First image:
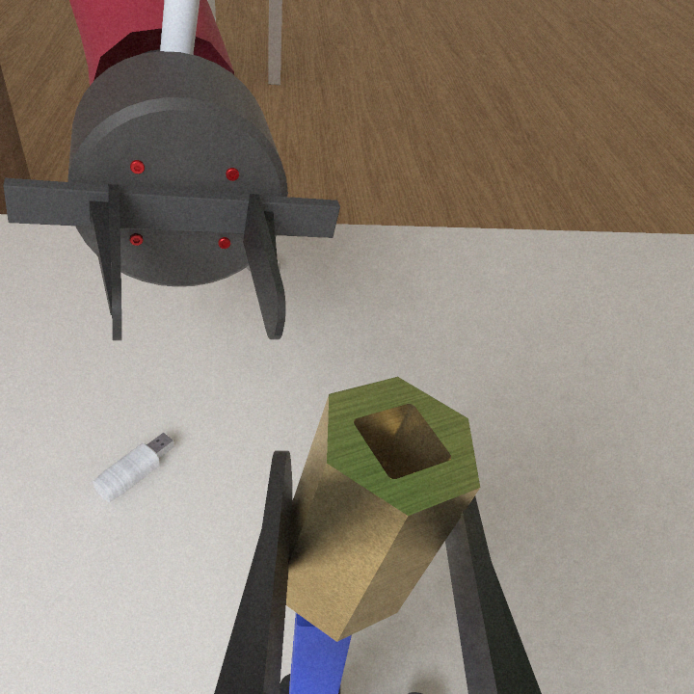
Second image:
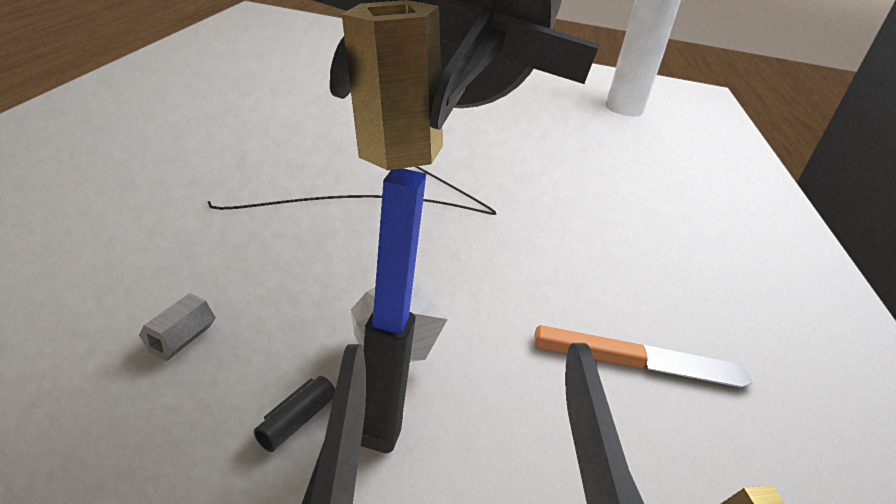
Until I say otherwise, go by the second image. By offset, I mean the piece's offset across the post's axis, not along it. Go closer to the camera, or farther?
Farther.

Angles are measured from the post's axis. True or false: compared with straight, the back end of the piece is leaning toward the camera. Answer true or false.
false

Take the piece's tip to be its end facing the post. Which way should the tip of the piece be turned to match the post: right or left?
Left

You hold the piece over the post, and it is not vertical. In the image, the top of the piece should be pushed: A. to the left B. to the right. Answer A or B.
B

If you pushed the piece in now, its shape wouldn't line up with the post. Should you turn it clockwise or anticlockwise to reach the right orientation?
Turn it clockwise.

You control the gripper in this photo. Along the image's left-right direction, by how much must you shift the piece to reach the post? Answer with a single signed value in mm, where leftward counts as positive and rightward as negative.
-2.1 mm

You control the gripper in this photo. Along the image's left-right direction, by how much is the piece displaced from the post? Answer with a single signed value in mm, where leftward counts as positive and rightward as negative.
+2.1 mm

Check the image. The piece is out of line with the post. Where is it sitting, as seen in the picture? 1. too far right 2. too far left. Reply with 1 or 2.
2
